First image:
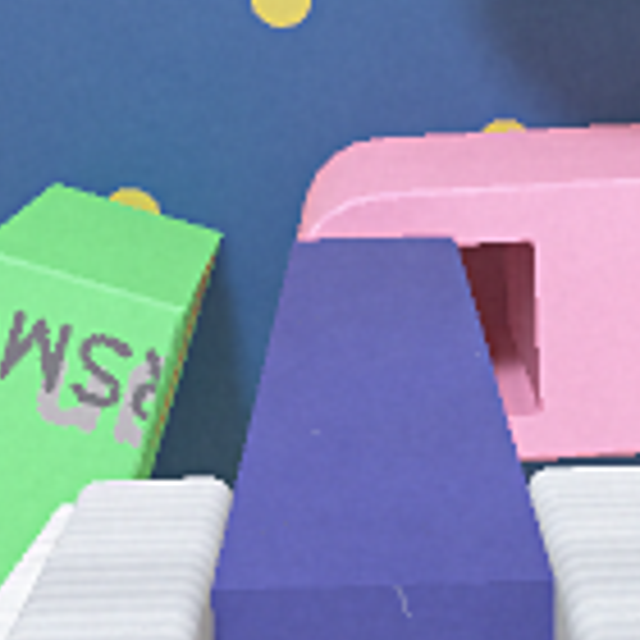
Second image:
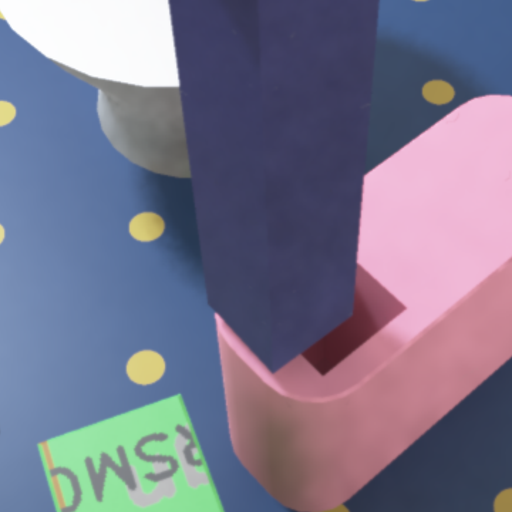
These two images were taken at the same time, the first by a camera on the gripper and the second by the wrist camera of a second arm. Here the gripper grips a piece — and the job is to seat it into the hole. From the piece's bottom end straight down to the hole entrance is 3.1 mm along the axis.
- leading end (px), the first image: (376, 315)
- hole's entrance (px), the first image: (448, 332)
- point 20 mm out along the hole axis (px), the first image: (458, 378)
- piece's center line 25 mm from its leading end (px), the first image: (377, 373)
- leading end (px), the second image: (280, 309)
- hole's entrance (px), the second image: (326, 304)
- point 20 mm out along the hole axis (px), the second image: (329, 238)
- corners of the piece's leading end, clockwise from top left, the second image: (207, 304), (286, 249), (352, 315), (272, 374)
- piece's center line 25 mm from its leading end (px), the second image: (278, 223)
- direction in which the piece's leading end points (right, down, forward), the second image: [-0.01, 0.54, 0.84]
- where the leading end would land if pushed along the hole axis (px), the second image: (280, 318)
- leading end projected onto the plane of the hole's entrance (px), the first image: (375, 309)
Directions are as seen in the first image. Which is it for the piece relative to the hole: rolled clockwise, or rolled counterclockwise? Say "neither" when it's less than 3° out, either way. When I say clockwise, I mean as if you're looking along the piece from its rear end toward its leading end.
neither
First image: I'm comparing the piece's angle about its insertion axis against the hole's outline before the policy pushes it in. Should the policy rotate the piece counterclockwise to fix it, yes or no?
Yes.
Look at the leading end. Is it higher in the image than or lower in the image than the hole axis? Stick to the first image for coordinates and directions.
higher
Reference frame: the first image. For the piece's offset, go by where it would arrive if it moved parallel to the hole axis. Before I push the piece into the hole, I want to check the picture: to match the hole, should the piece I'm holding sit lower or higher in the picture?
lower
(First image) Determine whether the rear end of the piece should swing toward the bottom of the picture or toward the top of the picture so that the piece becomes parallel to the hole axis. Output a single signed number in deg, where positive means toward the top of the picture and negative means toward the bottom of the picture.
0
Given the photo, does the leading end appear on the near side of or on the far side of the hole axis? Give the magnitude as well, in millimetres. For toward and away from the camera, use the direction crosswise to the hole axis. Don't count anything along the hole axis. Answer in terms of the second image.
3.0 mm to the near side
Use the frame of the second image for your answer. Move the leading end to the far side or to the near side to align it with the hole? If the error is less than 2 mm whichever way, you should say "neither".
far side
